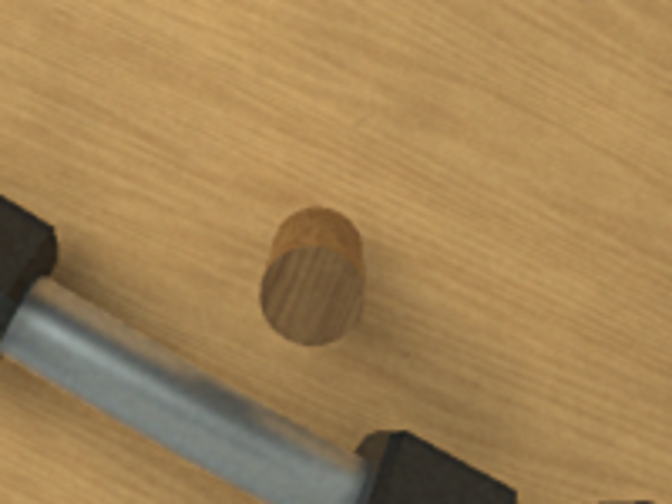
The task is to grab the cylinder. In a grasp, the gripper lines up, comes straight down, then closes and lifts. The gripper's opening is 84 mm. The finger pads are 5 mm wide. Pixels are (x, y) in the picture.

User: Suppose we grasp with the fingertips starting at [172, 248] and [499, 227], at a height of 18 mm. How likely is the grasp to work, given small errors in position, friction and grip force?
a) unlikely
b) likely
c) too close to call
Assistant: c
